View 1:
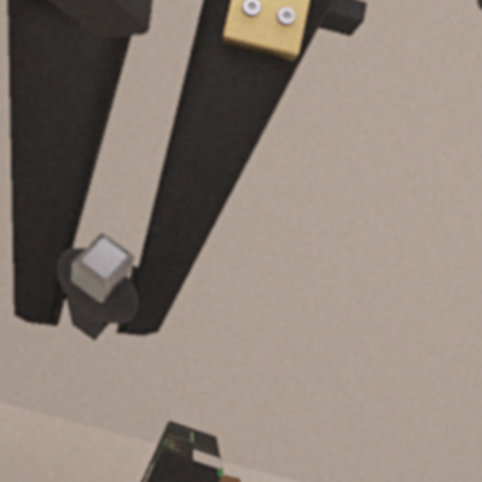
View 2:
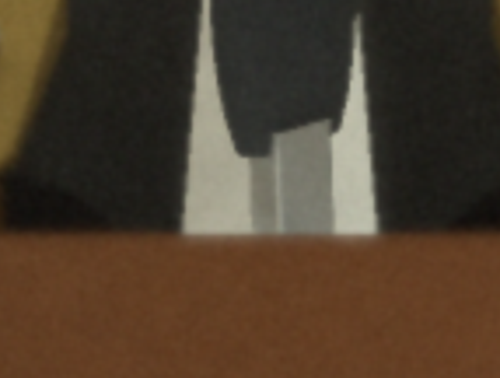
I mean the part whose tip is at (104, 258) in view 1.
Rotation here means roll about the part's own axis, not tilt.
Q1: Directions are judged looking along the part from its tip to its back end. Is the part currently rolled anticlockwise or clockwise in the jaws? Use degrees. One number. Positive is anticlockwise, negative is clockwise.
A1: -28
